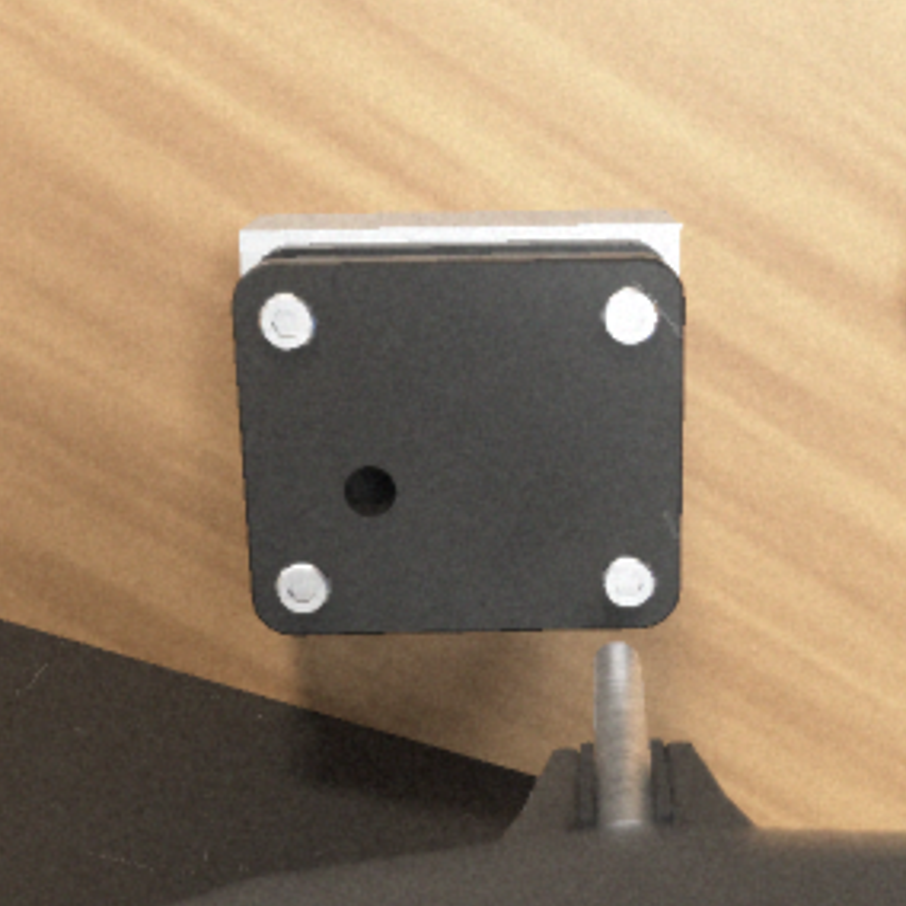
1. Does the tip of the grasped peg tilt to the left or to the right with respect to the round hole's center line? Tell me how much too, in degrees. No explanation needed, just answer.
3 degrees right
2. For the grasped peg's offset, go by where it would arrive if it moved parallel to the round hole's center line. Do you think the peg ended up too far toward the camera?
No
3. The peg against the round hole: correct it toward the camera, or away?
toward the camera
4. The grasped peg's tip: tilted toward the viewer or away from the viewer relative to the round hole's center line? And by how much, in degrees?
0 degrees
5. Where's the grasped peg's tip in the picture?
(616, 664)
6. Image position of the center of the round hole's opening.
(370, 491)
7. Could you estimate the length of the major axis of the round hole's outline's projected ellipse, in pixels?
53
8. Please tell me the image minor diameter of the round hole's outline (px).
50
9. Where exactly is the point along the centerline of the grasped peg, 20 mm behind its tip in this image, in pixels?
(621, 740)
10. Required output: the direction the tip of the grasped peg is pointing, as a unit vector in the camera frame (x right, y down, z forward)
[0.03, -0.33, 0.94]
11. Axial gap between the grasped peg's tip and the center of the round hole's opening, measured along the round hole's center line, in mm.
Hard to tell when looking along the axis: about 2 to 20 mm. A side view would help.
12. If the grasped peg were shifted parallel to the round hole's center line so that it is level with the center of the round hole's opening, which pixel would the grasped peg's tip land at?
(611, 642)
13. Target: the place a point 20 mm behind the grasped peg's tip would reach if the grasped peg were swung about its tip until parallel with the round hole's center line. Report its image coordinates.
(632, 739)
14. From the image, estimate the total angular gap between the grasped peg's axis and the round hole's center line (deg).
3
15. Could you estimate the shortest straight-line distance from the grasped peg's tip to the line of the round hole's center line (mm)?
29
